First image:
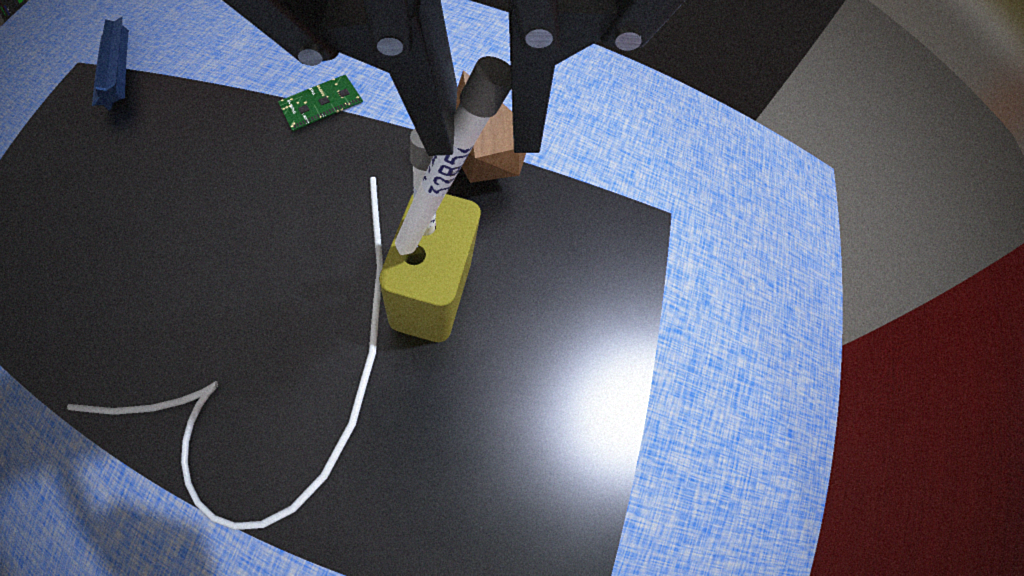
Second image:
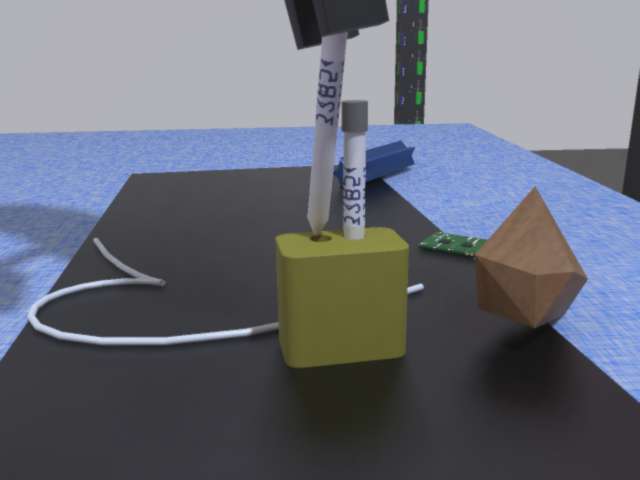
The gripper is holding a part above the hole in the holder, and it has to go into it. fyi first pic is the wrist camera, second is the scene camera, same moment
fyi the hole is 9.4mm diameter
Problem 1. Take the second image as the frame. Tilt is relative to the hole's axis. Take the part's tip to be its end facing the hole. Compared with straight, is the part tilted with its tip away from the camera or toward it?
It's tilted with its tip away from the camera.
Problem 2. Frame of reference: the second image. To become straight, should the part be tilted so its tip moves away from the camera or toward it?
It should be tilted so its tip moves toward the camera.
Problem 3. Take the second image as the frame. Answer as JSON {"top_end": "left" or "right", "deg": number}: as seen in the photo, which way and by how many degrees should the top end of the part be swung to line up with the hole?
{"top_end": "left", "deg": 5}
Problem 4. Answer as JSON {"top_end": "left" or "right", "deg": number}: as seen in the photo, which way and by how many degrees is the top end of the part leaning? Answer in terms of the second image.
{"top_end": "right", "deg": 5}
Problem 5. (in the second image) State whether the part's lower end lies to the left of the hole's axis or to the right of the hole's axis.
left
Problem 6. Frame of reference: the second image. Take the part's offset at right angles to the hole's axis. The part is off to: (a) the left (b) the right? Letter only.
a
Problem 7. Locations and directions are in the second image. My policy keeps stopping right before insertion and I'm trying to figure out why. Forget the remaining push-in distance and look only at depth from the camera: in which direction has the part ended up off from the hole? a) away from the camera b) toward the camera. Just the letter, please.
a
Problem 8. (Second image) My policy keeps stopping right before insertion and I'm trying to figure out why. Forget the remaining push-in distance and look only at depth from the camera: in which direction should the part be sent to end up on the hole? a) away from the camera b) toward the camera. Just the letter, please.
b
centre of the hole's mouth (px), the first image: [414, 254]
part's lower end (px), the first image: [401, 252]
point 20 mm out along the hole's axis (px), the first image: [413, 228]
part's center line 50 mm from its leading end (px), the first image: [436, 181]
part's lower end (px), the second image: [316, 234]
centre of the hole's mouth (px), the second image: [320, 238]
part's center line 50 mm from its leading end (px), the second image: [327, 118]
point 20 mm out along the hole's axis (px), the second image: [319, 190]
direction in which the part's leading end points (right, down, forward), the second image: [-0.07, 0.84, 0.53]
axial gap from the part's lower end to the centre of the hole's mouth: 0 mm
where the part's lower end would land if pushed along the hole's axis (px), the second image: [316, 235]
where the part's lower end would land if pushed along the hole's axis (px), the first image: [401, 253]
